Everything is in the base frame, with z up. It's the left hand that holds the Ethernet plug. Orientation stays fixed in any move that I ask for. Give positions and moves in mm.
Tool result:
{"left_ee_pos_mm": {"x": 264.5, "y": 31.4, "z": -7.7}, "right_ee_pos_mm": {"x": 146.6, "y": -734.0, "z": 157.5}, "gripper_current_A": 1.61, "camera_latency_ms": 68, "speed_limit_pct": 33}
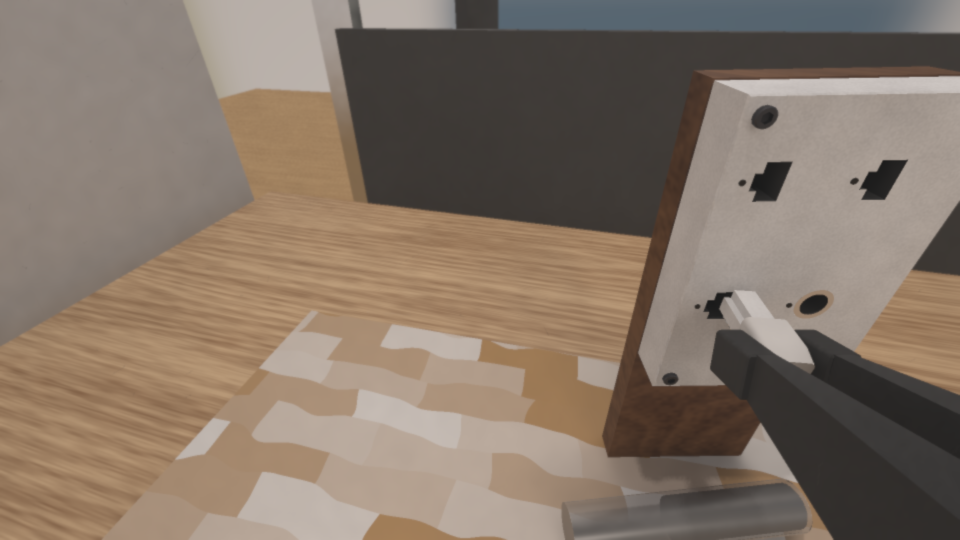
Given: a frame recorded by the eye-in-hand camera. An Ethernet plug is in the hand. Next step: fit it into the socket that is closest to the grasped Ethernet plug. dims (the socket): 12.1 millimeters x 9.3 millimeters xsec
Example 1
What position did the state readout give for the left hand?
{"x": 264.5, "y": 31.4, "z": -7.7}
